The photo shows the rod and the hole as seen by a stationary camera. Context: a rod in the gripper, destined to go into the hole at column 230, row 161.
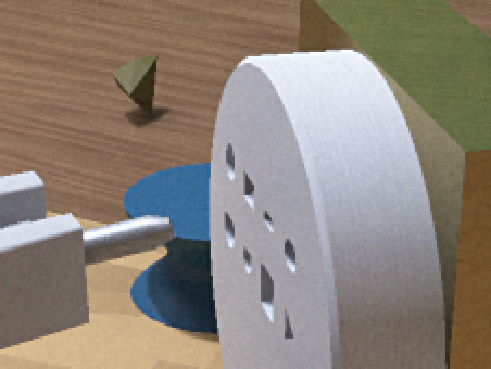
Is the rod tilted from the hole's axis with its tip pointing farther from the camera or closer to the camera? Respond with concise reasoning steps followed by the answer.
If it were straight, the rod would be seen about 79° from end-on
It's seen about 99° from end-on
Its tail end leans 99 - 79 = 20° farther from the camera, so its tip points closer to the camera
So: Closer
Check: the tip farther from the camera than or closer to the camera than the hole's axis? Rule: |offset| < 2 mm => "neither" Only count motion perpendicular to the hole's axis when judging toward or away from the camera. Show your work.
Tip at (172, 227), hole at (230, 161)
Gap along the axis ≈ 19.7 mm
Pushed straight in, it lands at (274, 218)
Its miss has a component of 38.5 px closer to the camera
Scale that way ≈ 1.2 px/mm
Offset = 38.5 / 1.2 = 32.1 mm
So: Closer
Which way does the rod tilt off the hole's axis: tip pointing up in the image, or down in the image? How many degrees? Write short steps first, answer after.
Tip at (172, 227)
10 mm back along its center line: (120, 239)
If it were straight, that would be at (119, 232)
The difference has a component of 7.9 px down in the image
At about 5.37 px/mm, that's 7.9 / 5.37 = 1.5 mm
Its tail end leans asin(1.5 / 10) = 9° that way, so its tip points up in the image
So: 9° up
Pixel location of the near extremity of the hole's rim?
(234, 160)
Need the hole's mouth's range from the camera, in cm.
33.2 cm
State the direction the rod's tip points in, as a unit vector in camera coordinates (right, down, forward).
[0.97, -0.24, -0.10]
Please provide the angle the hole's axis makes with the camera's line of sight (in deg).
77
